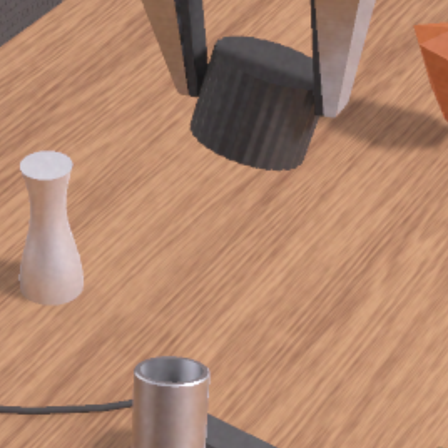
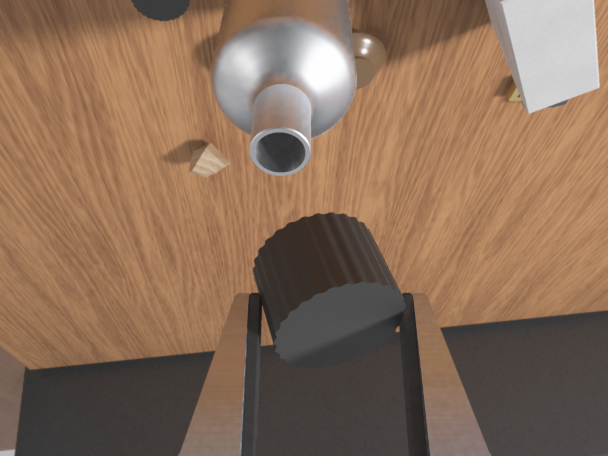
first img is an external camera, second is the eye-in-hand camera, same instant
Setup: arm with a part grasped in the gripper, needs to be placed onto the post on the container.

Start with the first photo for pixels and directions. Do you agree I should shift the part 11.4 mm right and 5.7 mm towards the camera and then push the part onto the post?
No. That move goes the wrong way. Swing the part's tail end 14 deg left and 8 deg away from the camera, pivoting on its leading end. Shift the part 11.4 mm left and 5.7 mm towards the camera. Then guide it straight on.
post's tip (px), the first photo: (171, 370)
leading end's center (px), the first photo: (246, 142)
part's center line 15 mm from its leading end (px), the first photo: (273, 63)
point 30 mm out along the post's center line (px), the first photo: (179, 218)
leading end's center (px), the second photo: (313, 258)
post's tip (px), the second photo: (280, 153)
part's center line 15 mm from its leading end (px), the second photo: (340, 327)
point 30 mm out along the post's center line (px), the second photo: (275, 245)
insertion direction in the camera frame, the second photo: [0.00, -0.71, 0.71]
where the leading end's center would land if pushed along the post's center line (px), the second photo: (312, 117)
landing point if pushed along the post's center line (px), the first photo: (231, 361)
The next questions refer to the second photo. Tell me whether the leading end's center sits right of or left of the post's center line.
right
